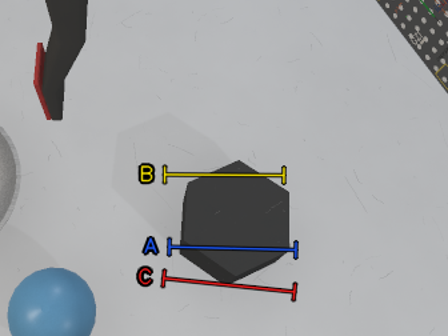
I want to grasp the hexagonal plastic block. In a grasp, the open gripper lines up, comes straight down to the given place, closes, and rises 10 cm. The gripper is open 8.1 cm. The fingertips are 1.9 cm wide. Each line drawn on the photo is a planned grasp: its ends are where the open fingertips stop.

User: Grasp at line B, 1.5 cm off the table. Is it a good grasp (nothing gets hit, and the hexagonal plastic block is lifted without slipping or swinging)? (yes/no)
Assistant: no
